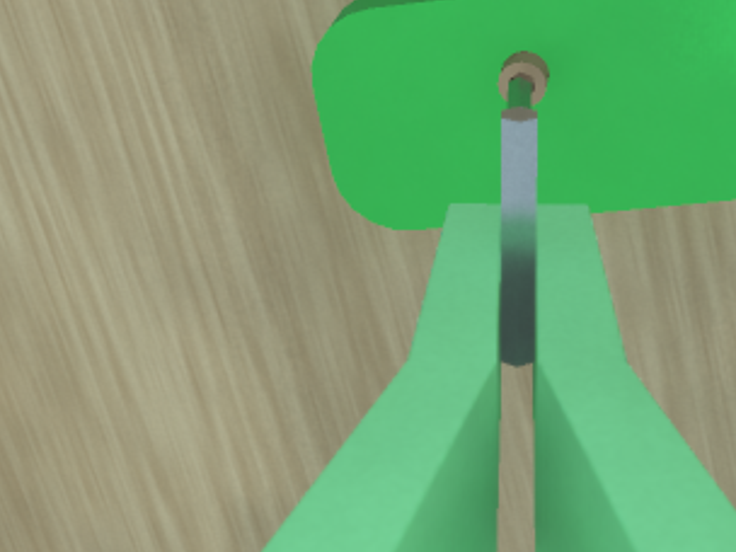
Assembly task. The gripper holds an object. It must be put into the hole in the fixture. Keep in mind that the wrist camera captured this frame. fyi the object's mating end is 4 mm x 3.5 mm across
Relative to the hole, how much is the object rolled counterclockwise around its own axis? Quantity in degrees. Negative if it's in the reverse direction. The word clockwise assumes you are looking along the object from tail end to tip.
-9
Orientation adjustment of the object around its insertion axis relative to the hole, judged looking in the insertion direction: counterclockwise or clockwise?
counterclockwise
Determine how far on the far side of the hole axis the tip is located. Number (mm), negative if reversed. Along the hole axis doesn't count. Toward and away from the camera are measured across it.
-0.6
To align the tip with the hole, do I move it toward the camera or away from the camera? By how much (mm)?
0.6 mm away
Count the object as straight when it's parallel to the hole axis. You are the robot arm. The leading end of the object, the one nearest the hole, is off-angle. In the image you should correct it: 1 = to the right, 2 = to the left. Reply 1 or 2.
1
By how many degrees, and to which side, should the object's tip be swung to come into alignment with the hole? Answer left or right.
5 degrees, right
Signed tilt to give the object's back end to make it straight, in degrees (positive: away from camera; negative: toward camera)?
+2°
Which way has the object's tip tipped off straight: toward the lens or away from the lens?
Away from the lens, by 2°.
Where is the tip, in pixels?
[519, 88]
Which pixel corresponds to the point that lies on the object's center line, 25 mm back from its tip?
[519, 156]
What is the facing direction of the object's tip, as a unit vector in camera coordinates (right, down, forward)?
[0.02, -0.34, 0.94]
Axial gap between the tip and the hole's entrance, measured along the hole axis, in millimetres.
3.0 mm
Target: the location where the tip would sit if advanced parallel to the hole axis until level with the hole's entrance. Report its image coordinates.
[521, 81]
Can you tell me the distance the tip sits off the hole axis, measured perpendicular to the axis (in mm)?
0.6
